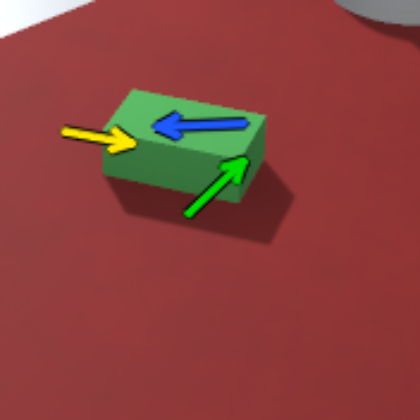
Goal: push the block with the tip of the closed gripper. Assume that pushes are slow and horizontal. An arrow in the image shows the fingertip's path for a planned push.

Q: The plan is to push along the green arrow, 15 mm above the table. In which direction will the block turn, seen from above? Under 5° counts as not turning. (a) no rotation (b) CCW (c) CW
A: b
